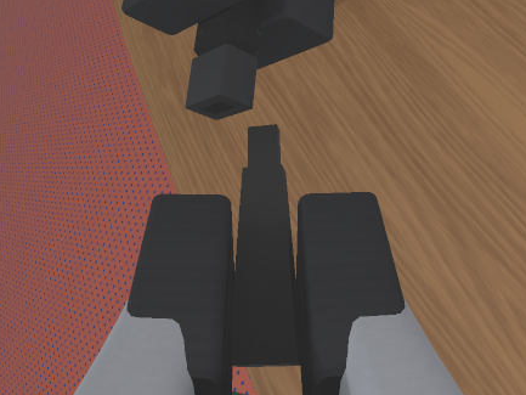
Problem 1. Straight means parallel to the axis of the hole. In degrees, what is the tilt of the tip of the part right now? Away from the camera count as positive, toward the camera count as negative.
+5°
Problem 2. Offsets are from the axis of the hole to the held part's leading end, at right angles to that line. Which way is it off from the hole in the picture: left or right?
Right
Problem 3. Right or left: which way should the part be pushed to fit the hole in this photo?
It should be pushed to the left.
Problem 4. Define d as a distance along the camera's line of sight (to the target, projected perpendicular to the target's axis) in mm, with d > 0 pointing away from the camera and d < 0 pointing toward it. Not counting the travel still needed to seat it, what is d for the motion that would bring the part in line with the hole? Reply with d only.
-4.5
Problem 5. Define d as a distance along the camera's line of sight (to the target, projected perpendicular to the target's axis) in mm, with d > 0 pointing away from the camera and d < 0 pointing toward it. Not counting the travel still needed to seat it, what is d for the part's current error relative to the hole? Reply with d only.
4.5
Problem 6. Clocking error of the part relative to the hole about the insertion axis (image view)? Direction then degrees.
CW 36 deg
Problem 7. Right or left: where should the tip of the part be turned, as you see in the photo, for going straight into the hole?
right
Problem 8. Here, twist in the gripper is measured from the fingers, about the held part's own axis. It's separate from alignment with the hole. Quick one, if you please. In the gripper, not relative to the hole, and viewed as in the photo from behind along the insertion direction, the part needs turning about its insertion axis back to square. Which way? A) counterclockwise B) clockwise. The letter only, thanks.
B
